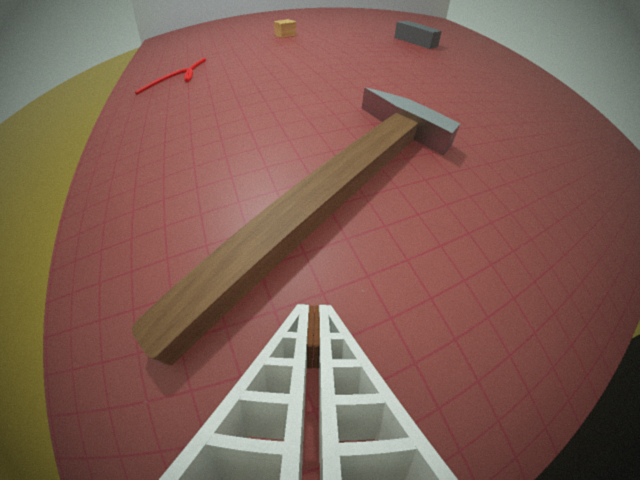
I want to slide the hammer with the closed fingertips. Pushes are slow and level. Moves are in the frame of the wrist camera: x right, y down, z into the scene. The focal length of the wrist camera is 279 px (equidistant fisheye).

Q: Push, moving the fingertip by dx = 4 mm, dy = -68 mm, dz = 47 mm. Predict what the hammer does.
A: It slides, and turns clockwise by about 10° (seen from above).
